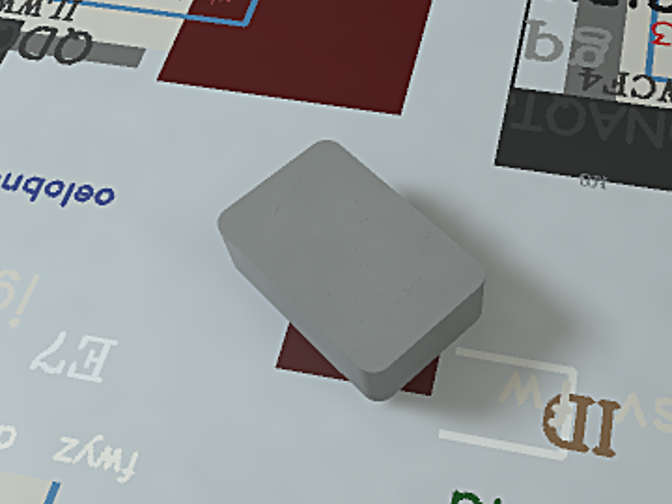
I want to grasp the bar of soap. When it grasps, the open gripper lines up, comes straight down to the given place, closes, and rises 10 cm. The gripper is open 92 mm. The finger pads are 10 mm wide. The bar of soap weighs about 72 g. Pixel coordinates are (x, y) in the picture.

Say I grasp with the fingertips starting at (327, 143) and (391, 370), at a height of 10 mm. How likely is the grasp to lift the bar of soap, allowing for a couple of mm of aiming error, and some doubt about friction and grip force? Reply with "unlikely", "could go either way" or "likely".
unlikely
